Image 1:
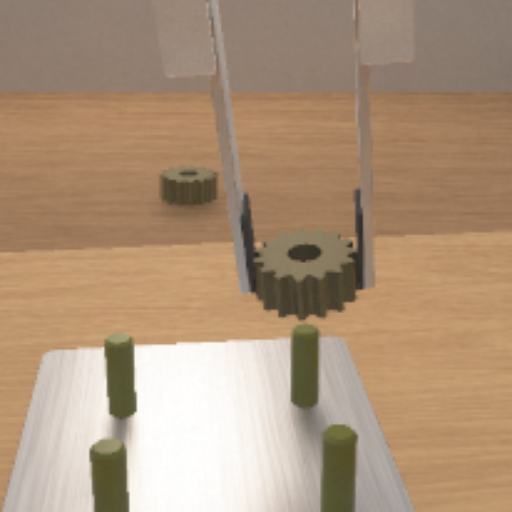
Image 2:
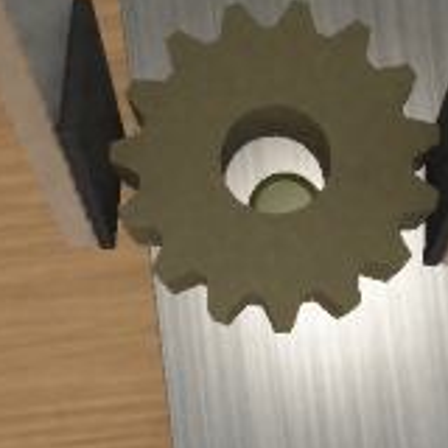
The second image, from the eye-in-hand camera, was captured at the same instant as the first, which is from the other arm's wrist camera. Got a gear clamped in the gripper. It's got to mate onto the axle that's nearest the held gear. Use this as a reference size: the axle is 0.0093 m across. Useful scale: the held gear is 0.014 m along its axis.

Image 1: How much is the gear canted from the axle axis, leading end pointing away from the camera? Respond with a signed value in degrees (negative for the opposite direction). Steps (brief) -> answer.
Leading end at [307, 291]
10 mm back along its center line: [305, 263]
If it were straight, that would be at [307, 261]
The difference has a component of 1.8 px closer to the camera
At about 1.22 px/mm, that's 1.8 / 1.22 = 1.5 mm
Its rear end leans asin(1.5 / 10) = 9° that way, so its leading end points farther from the camera
Answer: +9
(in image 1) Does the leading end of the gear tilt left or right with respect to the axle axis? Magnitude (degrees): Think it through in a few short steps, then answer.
Leading end at [307, 291]
10 mm back along its center line: [305, 263]
If it were straight, that would be at [307, 261]
The difference has a component of 2.5 px left
At about 3.2 px/mm, that's 2.5 / 3.2 = 0.8 mm
Its rear end leans asin(0.8 / 10) = 5° that way, so its leading end points right
Answer: right, 5 degrees
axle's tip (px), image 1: [305, 328]
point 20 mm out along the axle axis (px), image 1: [306, 271]
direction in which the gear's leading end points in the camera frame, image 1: [0.09, 0.89, 0.44]
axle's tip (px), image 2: [284, 209]
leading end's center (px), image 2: [273, 184]
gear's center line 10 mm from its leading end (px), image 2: [275, 166]
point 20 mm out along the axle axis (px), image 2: [272, 206]
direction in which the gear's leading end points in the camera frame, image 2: [0.01, 0.15, 0.99]
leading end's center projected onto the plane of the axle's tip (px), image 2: [282, 189]
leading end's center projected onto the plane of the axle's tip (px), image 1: [306, 332]
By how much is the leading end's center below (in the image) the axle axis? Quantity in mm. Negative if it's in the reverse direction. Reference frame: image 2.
-2.5
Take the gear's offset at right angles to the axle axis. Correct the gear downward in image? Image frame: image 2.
Yes
